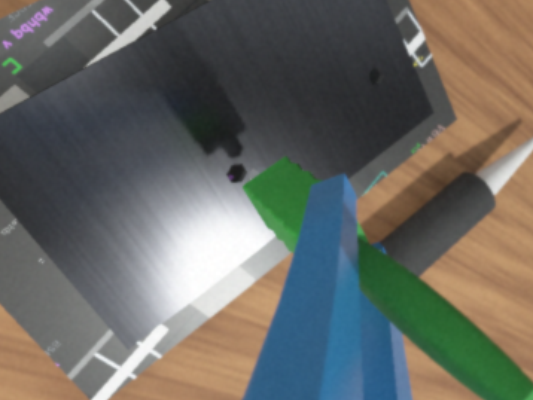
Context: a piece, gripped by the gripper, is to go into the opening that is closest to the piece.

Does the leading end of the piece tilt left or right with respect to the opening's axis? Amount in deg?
2° right
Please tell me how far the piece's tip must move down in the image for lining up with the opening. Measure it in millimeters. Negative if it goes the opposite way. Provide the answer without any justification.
1.3
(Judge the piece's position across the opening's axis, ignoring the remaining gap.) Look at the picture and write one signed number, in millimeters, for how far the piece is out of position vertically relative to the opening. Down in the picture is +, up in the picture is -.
-1.3 mm
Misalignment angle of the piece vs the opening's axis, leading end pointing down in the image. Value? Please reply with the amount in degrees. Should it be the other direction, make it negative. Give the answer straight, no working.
-1
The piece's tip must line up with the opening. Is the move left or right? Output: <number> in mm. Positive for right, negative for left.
-2.1
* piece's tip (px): (257, 175)
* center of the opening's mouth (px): (236, 173)
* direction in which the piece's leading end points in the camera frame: [-0.49, -0.15, 0.86]
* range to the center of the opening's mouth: 13.0 cm
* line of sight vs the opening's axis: 24°
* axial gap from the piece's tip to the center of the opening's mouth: 7.9 mm
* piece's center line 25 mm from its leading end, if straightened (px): (306, 210)
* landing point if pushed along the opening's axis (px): (245, 166)
